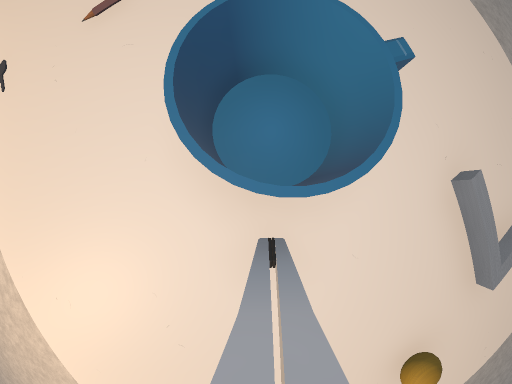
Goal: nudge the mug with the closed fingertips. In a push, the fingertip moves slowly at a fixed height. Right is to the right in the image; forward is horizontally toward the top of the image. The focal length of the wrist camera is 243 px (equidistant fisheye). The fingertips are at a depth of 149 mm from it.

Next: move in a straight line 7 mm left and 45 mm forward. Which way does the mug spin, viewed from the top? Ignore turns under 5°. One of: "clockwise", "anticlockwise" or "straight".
clockwise

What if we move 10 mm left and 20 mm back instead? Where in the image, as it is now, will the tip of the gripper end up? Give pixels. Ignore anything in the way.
(254, 272)

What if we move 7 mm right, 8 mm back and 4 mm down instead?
(280, 251)

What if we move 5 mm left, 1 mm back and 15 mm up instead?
(264, 248)
